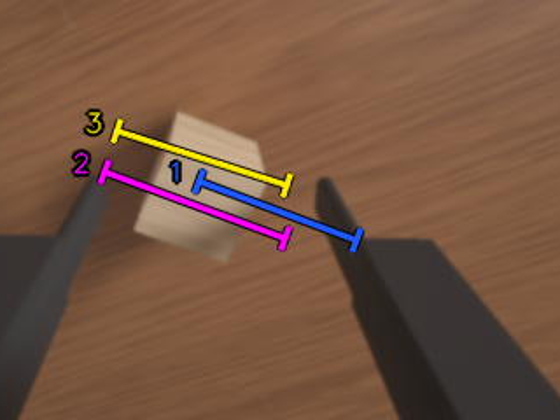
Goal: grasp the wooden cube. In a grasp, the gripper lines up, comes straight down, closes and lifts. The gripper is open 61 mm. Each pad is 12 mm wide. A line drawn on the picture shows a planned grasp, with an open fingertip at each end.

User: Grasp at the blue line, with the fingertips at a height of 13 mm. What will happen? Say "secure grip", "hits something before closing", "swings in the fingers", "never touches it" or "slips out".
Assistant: hits something before closing
